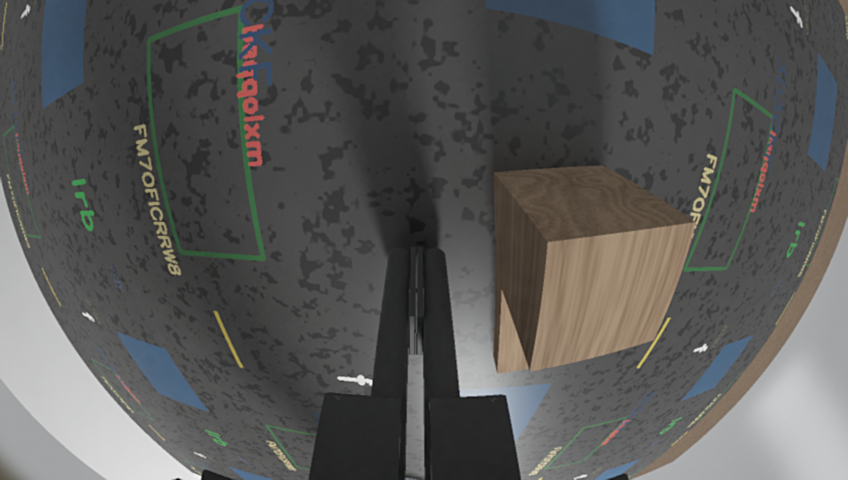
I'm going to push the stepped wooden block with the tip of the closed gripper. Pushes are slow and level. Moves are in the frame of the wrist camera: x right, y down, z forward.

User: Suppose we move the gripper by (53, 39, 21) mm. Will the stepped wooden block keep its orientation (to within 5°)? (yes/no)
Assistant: no

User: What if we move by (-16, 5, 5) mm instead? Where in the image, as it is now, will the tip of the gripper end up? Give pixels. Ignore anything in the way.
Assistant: (383, 276)

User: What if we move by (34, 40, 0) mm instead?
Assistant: (490, 351)

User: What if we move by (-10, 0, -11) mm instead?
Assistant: (391, 269)

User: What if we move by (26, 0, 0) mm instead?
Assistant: (474, 266)

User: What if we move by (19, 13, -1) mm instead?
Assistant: (460, 297)

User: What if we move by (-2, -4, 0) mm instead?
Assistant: (411, 258)
